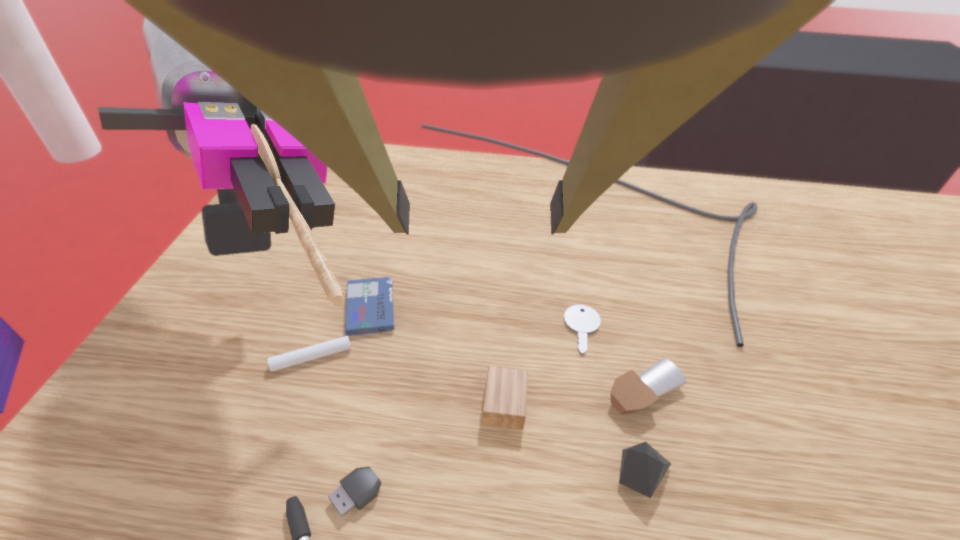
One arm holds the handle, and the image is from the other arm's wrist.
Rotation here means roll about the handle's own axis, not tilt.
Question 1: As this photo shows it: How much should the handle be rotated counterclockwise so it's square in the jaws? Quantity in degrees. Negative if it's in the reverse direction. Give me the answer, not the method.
-15
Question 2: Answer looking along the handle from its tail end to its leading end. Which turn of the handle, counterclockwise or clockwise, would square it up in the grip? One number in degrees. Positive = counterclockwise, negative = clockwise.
15
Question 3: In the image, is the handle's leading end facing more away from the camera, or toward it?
Toward
